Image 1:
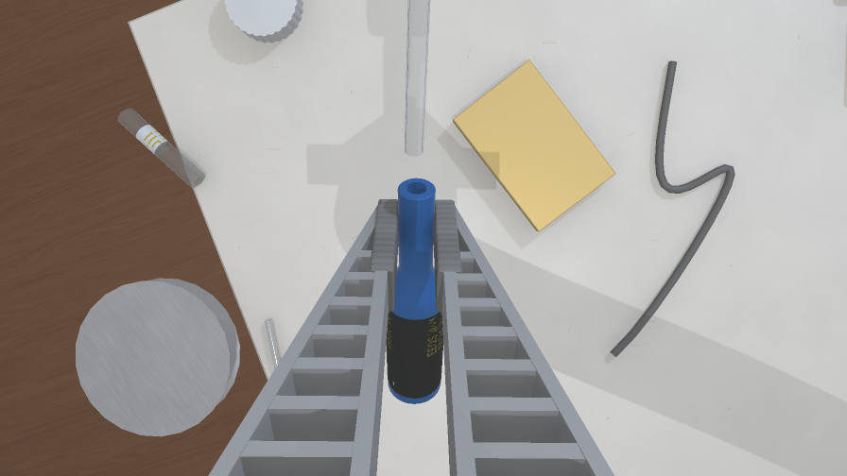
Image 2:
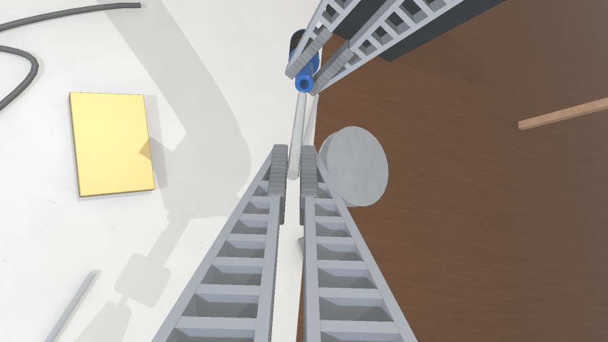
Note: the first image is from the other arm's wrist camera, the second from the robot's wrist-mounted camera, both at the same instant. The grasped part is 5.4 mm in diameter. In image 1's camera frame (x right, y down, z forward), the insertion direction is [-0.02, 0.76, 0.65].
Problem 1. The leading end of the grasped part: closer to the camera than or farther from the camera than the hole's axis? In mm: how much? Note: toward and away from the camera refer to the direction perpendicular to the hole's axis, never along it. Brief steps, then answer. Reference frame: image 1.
Image 1: tip at [413, 151], hole at [416, 188]
Image 2: tip at [302, 95], hole at [304, 84]
Let g be the gap along the axis, d the offset away from image 1's camera, and s the offset to the right in image 1
s ≈ -0.9 mm
In image 1 it looks 10.4 mm out along the axis: 0.82 g + 0.58 d = 10.4
In image 2 it looks -1.1 mm across the axis (right is positive): -0.65 d - 0.76 s = -1.1
Solving: g = 10.7 mm, d = 2.7 mm
Answer: Farther, 2.7 mm
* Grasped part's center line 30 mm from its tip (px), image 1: [417, 46]
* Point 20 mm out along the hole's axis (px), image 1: [417, 127]
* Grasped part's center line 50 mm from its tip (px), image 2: [297, 136]
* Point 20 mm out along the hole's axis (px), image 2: [304, 96]
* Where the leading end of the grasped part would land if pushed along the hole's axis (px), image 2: [302, 88]
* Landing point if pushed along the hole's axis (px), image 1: [413, 182]
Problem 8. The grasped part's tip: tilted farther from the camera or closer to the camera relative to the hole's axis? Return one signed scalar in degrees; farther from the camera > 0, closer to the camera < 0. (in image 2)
-1
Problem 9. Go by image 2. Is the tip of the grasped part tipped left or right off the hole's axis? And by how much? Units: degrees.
Right, 3°
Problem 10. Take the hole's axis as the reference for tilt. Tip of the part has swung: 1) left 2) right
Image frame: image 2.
2
